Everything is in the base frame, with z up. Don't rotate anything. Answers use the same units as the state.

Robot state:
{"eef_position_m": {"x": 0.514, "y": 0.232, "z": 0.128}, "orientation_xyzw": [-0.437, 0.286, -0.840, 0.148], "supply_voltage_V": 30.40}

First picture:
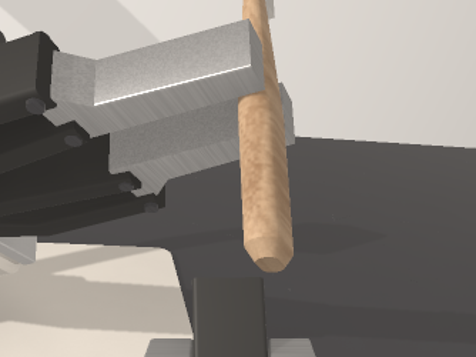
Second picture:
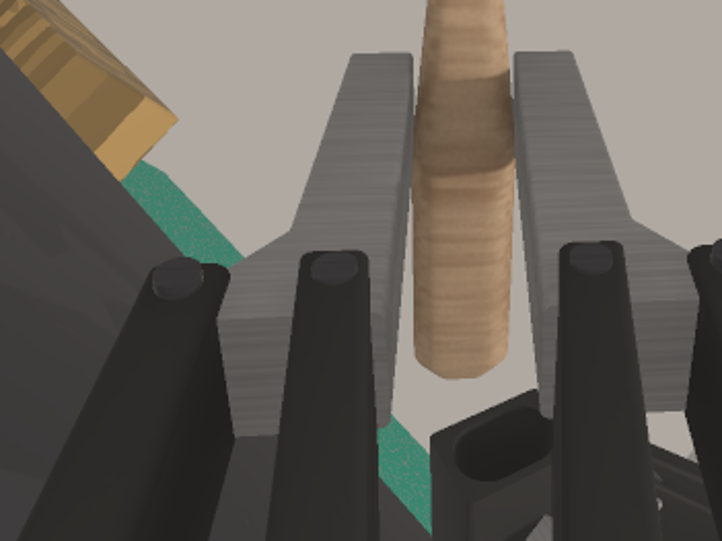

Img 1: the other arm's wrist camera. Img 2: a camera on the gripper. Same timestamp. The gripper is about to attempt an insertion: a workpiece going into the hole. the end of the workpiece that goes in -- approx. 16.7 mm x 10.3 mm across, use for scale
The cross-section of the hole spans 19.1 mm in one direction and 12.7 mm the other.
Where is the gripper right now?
{"x": 0.514, "y": 0.232, "z": 0.128}

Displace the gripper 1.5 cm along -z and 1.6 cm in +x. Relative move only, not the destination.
{"x": 0.016, "y": 0.000, "z": -0.015}
